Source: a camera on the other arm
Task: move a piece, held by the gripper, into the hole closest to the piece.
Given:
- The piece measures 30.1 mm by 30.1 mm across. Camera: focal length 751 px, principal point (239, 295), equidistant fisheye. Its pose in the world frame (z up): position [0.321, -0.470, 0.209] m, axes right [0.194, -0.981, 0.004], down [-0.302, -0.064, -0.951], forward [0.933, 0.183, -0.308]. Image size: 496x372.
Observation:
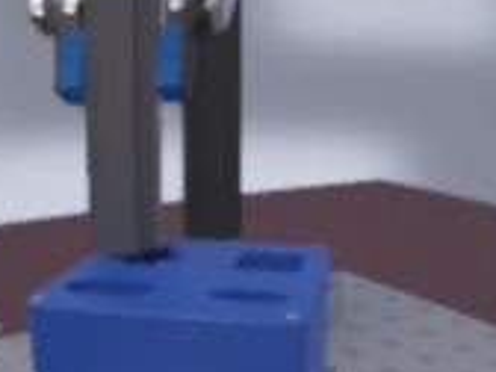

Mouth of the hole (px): (148, 254)
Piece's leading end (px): (126, 247)
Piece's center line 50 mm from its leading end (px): (123, 132)
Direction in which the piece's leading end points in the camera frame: [-0.01, 0.95, 0.31]
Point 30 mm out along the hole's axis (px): (146, 186)
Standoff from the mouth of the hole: 0.28 cm
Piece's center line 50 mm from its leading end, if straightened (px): (123, 132)
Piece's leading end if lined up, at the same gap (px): (147, 248)
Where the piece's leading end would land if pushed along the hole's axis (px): (126, 253)
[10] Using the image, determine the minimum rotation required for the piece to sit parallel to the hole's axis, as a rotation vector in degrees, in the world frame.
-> [0, 0, 0]
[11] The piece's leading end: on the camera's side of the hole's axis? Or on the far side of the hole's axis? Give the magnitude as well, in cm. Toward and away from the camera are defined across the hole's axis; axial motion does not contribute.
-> Can't tell exactly from this view: somewhere between 0.50 cm to the camera's side and 1.60 cm to the far side. A closer look or another angle would help.
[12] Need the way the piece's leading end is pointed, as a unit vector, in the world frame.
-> [0.00, 0.01, -1.00]
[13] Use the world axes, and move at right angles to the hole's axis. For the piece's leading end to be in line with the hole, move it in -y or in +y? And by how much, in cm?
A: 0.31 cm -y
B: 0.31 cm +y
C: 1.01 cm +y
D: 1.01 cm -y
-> D
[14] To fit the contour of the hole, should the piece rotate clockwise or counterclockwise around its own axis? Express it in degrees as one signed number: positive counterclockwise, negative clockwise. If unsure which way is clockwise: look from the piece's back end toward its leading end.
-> -8
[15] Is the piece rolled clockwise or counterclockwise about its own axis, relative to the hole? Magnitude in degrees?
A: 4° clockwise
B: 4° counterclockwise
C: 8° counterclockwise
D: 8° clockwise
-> C
